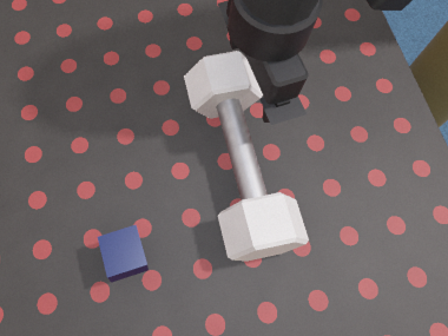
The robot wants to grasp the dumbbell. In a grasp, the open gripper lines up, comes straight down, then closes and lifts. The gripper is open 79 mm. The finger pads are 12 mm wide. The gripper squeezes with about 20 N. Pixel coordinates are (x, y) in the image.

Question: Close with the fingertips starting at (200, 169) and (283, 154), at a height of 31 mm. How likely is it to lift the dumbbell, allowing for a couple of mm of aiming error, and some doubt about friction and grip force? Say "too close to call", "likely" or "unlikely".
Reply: too close to call
